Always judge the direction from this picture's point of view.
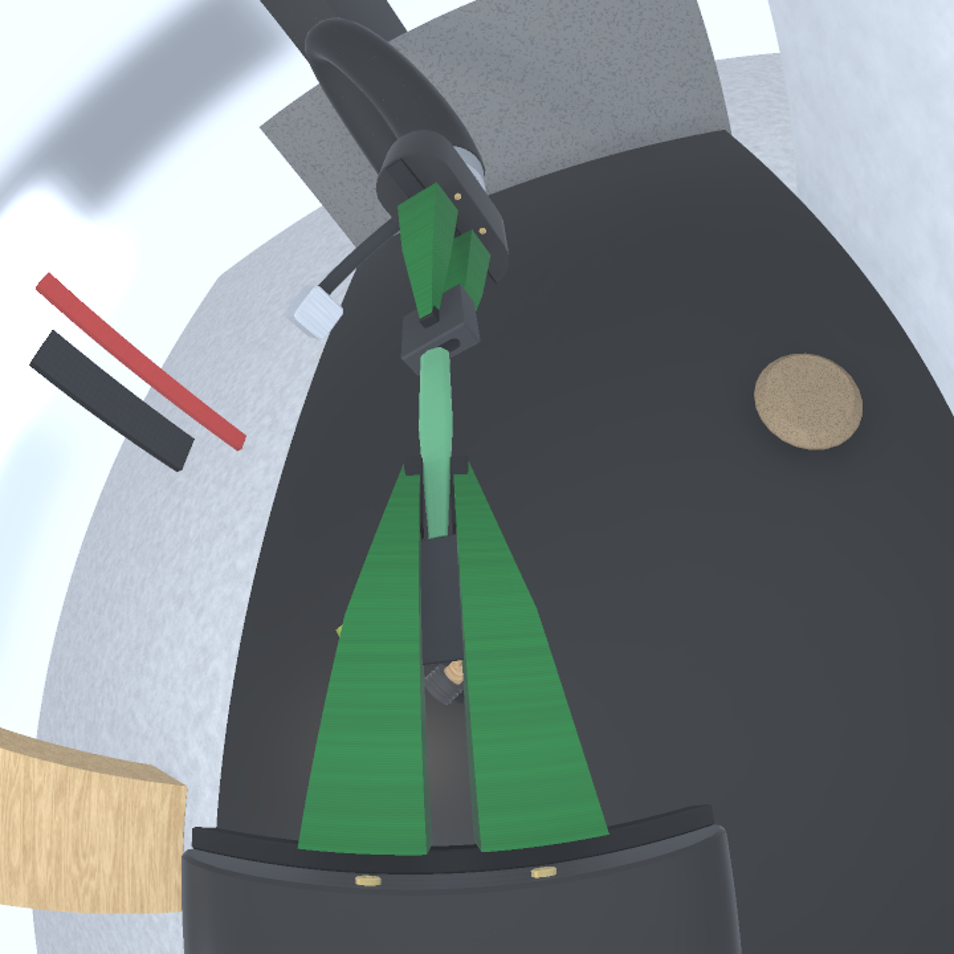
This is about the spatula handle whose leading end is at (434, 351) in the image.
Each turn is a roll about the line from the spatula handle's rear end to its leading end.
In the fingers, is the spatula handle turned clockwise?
No
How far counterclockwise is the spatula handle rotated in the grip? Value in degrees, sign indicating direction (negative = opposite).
17
